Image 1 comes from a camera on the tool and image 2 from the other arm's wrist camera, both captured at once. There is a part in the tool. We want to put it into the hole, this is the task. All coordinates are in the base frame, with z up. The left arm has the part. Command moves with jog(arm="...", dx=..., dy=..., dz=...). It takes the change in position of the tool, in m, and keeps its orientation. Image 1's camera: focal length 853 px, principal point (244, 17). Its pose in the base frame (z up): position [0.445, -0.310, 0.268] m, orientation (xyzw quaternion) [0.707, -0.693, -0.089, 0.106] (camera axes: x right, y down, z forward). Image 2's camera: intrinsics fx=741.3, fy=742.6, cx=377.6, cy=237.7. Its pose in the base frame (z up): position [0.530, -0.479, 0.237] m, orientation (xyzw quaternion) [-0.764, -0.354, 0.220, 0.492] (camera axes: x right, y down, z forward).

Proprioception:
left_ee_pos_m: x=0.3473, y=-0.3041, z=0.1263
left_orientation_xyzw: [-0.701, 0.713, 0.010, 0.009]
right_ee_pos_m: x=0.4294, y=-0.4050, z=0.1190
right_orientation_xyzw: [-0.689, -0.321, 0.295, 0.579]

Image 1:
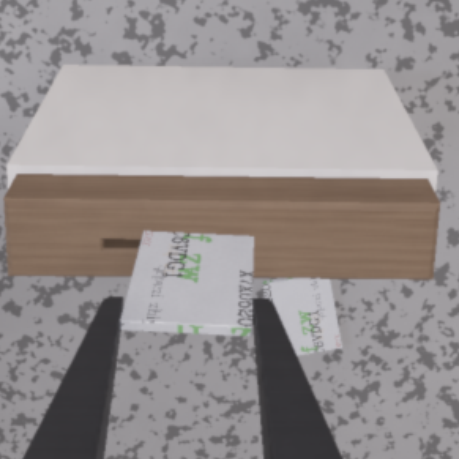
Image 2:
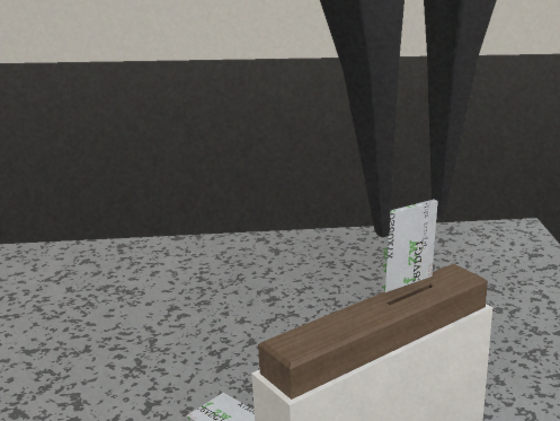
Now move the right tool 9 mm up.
jog(arm="right", dx=0.0000, dy=0.0000, dz=0.0090)
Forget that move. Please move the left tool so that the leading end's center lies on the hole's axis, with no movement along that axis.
jog(arm="left", dx=-0.0093, dy=0.0107, dz=0.0000)
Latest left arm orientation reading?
[-0.701, 0.713, 0.010, 0.009]
